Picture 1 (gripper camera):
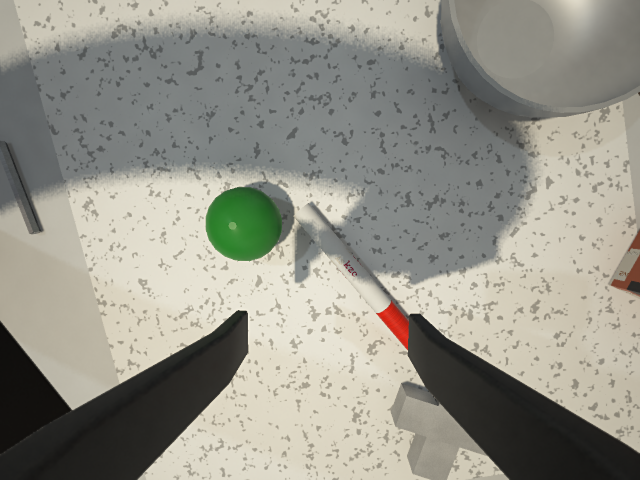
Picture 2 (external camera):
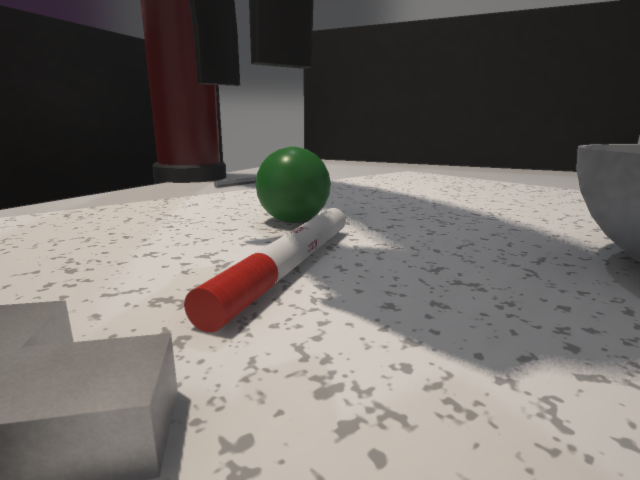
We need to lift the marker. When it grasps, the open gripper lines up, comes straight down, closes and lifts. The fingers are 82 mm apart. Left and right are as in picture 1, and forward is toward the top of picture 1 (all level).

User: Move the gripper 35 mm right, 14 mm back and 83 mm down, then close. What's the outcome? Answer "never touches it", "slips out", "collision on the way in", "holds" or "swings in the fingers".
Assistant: holds
